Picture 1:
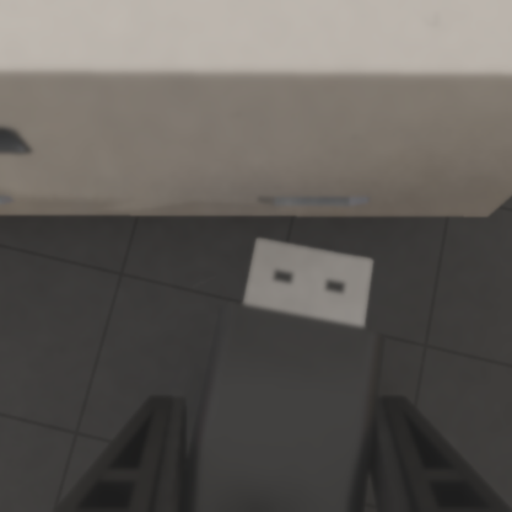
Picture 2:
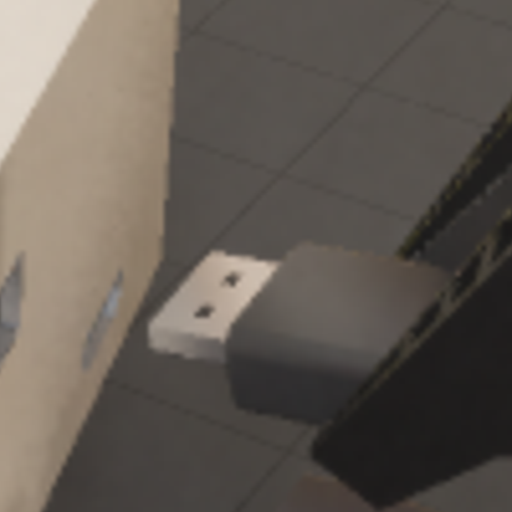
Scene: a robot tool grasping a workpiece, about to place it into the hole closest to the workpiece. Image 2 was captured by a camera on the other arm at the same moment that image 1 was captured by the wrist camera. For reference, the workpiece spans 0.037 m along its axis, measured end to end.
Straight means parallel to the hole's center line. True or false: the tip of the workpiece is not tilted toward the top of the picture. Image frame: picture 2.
True

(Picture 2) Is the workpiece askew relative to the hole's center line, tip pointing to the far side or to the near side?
Far side

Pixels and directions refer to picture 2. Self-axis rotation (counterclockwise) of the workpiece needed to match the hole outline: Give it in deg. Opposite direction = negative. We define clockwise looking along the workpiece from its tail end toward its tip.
0.0

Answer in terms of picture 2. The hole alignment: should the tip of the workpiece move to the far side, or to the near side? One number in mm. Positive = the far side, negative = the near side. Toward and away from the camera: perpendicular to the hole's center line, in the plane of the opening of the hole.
3.1
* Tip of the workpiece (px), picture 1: (313, 254)
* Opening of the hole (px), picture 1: (313, 201)
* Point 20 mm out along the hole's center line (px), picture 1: (315, 360)
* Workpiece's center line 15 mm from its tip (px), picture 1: (292, 377)
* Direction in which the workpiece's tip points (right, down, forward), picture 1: [0.18, -0.87, 0.46]
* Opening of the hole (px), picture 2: (102, 325)
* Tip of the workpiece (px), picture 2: (180, 306)
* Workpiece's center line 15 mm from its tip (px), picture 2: (325, 335)
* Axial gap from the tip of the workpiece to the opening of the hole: 7.7 mm
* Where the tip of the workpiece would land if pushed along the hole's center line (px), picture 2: (103, 289)
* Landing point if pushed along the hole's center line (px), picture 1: (312, 192)

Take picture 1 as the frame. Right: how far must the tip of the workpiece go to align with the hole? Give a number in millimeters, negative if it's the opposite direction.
0.1

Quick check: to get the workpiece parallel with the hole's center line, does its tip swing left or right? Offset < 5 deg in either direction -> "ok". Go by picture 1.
Left
